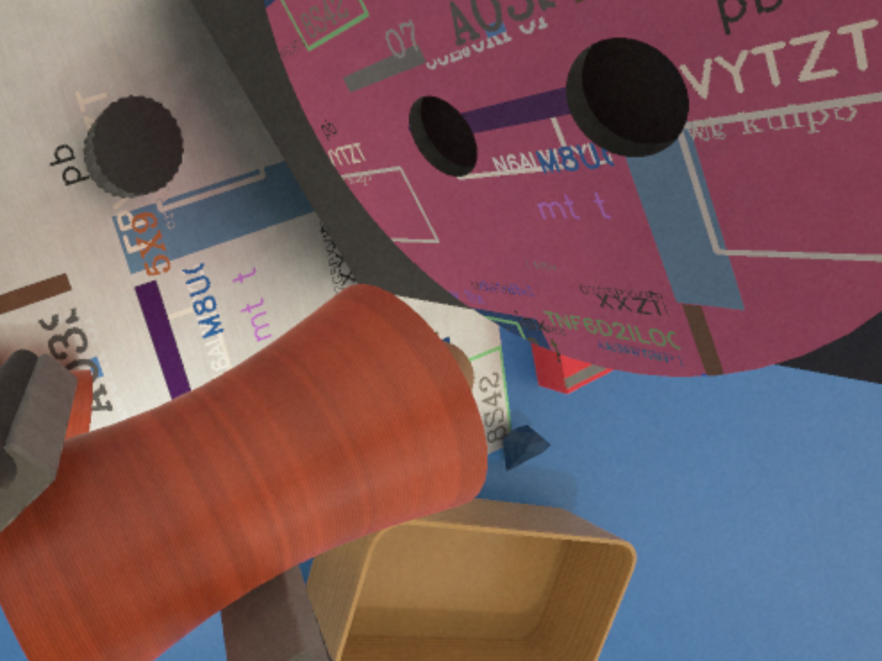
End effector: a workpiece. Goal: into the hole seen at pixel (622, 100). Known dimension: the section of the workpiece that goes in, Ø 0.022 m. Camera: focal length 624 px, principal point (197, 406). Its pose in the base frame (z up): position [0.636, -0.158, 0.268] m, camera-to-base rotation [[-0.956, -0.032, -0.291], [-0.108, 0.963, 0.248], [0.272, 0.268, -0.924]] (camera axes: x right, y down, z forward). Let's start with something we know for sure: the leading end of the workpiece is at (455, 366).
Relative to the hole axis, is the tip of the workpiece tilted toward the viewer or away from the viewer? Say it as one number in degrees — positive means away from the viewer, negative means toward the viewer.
11
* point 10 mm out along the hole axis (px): (579, 136)
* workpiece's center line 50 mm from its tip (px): (208, 493)

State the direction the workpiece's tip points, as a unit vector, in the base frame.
[-0.89, -0.46, -0.05]
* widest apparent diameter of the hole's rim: 129 px
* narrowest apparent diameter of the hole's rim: 113 px

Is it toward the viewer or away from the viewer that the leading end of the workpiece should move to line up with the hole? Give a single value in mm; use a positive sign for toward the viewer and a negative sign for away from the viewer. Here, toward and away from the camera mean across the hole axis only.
7.2

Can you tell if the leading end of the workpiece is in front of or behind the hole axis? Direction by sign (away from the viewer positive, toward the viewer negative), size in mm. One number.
7.2
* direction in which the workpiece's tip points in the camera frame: [0.88, -0.43, 0.19]

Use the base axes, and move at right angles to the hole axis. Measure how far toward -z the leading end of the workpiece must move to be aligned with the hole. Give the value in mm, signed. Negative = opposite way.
2.4
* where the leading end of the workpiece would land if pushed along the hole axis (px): (666, 190)

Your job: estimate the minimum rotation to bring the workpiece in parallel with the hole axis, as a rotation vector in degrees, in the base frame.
[-2, 2, 16]

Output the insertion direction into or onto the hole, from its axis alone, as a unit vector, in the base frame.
[-0.73, -0.68, 0.00]
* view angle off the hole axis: 48 deg
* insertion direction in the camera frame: [0.77, -0.63, 0.04]

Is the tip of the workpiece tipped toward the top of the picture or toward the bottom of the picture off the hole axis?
down

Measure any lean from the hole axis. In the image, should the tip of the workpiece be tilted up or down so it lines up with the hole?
up
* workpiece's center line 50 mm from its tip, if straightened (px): (239, 546)
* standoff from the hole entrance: 50.8 mm
